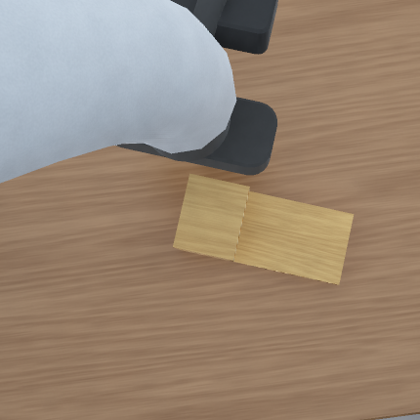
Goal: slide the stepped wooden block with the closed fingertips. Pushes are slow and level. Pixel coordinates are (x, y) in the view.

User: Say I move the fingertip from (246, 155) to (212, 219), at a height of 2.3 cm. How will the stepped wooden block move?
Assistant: It slides, and turns counterclockwise by about 25° (seen from above).
